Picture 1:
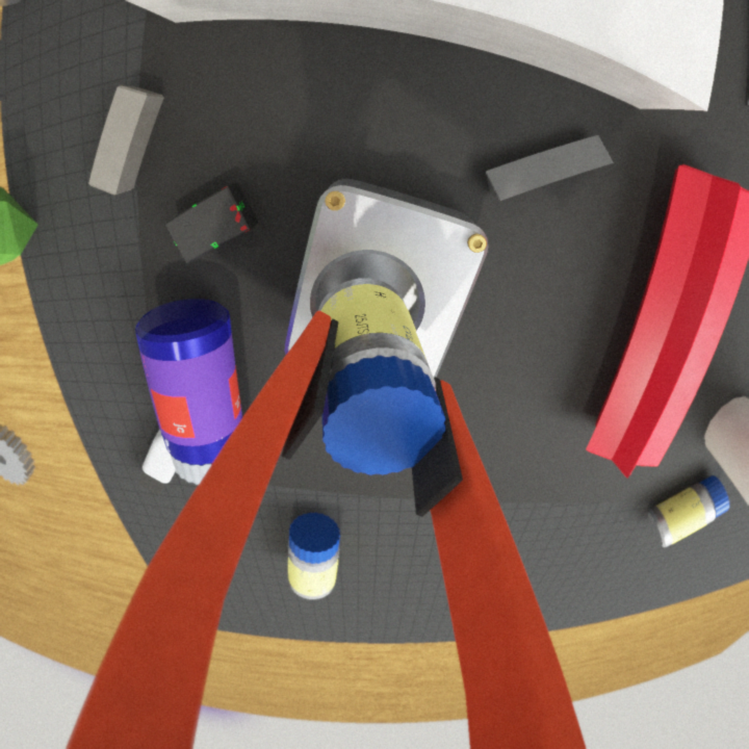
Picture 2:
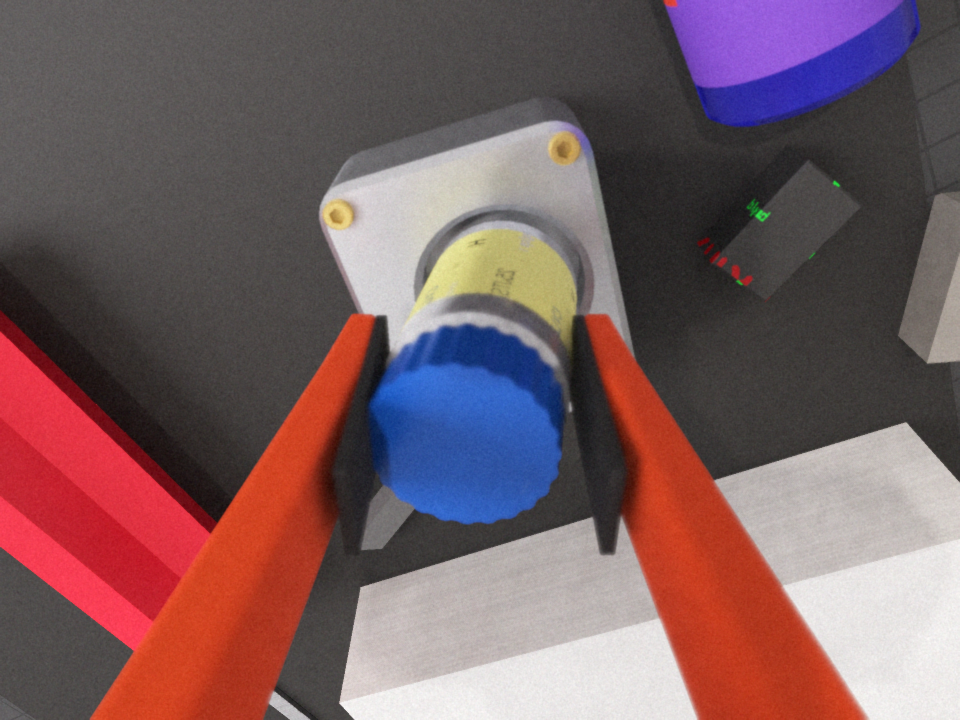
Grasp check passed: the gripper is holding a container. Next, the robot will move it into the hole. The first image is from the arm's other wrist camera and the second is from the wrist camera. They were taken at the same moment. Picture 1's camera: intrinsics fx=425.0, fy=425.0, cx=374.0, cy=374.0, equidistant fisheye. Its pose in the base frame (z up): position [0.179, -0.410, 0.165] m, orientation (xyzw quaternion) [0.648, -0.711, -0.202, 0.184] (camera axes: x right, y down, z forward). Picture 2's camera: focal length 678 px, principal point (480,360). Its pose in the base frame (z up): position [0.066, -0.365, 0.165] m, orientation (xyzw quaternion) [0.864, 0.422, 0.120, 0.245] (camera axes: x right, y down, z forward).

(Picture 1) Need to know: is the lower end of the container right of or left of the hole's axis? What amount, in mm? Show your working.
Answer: Leading end at (362,316), hole at (367,305)
Gap along the axis ≈ 3.8 mm
Pushed straight in, it lands at (362,312)
Its miss has a component of 4.7 px left
Scale that way ≈ 2.83 px/mm
Offset = 4.7 / 2.83 = 1.7 mm
=> 1.7 mm left

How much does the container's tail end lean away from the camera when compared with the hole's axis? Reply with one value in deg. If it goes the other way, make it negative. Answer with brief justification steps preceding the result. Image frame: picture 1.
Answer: If it were straight, the container would be seen about 24° from end-on
It's seen about 29° from end-on
Its tail end leans 29 - 24 = 5° away from the camera, so its leading end points toward the camera
=> 5

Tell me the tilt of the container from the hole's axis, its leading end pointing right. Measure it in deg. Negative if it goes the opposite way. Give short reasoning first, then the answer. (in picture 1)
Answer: Leading end at (362,316)
50 mm back along its center line: (380,413)
If it were straight, that would be at (357,399)
The difference has a component of 24.7 px right
At about 4.02 px/mm, that's 24.7 / 4.02 = 6.1 mm
Its tail end leans asin(6.1 / 50) = 7° that way, so its leading end points left
=> -7

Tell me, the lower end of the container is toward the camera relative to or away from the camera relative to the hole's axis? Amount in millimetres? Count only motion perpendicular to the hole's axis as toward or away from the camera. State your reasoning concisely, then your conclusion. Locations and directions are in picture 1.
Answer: Picture 1: leading end at (362,316), hole at (367,305)
Picture 2: leading end at (505,286), hole at (503,291)
Let g be the gap along the axis, d the offset away from picture 1's camera, and s the offset to the right in picture 1
s ≈ -1.7 mm
In picture 1 it looks 3.9 mm out along the axis: 0.38 g + 0.92 d + 0.01 s = 3.9
In picture 2 it looks -1.2 mm out along the axis: 0.44 g - 0.82 d + 0.38 s = -1.2
Solving: g = 3.8 mm, d = 2.7 mm
=> 2.7 mm away

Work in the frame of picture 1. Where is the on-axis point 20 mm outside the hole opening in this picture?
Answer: (366,330)

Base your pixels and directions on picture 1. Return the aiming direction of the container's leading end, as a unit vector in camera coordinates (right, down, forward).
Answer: [-0.12, -0.60, 0.79]

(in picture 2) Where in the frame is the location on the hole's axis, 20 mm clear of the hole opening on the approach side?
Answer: (506,335)

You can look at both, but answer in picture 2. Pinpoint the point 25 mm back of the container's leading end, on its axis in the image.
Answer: (490,341)

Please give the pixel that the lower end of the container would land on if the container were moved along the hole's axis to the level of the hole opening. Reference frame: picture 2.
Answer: (504,278)
